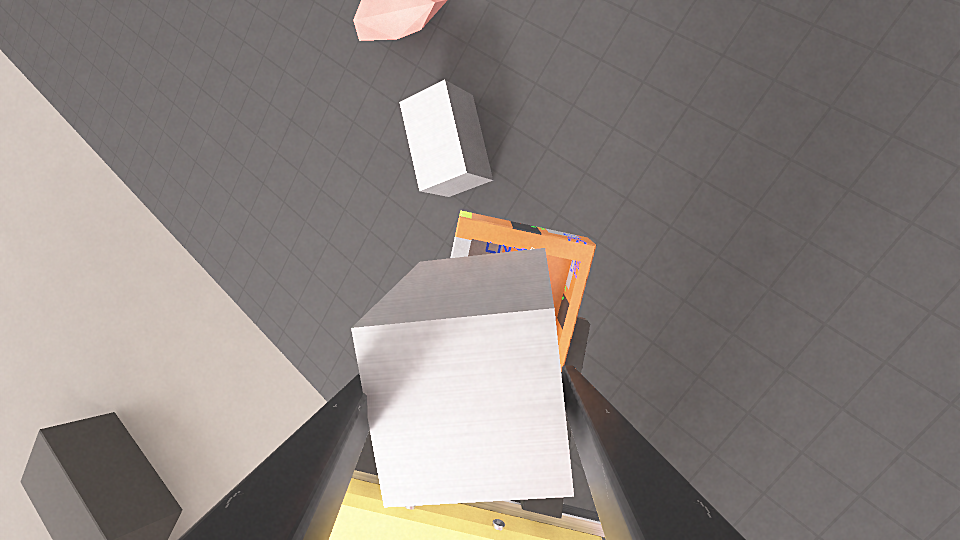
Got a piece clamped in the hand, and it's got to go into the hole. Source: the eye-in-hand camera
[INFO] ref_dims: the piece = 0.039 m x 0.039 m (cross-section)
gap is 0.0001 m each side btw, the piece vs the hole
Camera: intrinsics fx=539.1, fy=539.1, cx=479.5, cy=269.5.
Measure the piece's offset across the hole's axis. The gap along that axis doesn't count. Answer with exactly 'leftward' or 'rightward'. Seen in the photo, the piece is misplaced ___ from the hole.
leftward
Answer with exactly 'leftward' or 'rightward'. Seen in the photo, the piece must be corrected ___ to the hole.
rightward
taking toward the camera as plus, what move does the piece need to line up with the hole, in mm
-4.4 mm
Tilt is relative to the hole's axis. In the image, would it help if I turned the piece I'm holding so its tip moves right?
No
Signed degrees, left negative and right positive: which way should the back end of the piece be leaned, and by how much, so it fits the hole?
+5°
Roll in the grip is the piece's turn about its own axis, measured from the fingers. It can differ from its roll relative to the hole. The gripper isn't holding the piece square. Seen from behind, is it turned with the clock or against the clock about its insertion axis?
It's turned against the clock.
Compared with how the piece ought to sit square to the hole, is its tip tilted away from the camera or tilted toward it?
Away from the camera
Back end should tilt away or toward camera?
away
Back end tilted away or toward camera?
toward
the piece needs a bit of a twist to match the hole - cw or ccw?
cw
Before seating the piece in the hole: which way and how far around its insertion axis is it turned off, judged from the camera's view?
counterclockwise 20°
